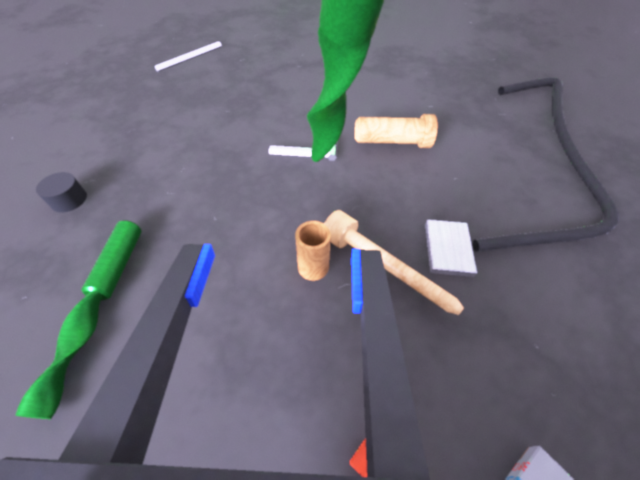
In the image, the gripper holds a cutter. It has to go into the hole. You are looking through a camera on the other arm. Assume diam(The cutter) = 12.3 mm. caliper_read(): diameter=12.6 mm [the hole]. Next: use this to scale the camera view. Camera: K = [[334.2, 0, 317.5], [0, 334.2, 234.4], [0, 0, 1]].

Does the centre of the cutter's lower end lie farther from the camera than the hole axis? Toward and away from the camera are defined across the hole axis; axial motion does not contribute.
Yes

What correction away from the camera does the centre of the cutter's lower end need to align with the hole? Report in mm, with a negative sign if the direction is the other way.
-9.2

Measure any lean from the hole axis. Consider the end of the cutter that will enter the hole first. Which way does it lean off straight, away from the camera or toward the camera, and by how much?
Away from the camera, 20°

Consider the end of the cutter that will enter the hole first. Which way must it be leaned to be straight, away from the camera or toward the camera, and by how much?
Toward the camera, 20°

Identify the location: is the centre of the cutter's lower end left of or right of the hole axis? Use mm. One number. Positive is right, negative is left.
2.7

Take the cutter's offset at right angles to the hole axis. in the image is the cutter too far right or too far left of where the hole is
too far right

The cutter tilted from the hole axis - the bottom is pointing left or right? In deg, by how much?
Left, 6°
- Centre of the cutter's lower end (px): (319, 147)
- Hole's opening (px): (313, 234)
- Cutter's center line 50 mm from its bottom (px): (346, 27)
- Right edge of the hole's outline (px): (327, 234)
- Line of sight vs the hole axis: 37°
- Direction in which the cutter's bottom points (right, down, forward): [-0.11, 0.28, 0.95]
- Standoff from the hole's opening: 40.3 mm
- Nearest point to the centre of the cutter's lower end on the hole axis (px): (311, 164)
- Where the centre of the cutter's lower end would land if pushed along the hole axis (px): (319, 218)
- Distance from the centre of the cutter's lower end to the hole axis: 9.6 mm
